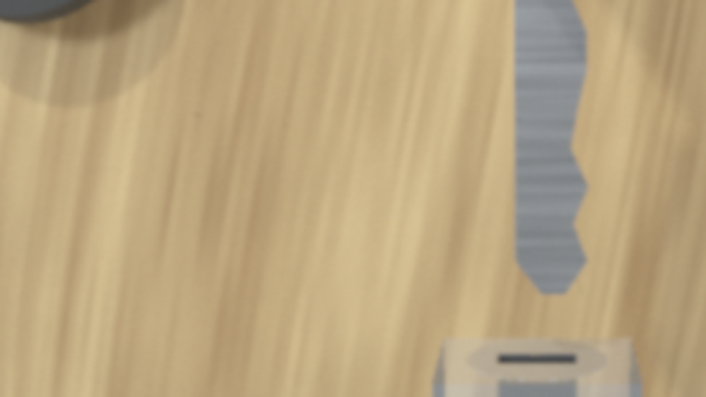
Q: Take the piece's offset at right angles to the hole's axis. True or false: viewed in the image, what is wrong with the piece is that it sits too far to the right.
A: True
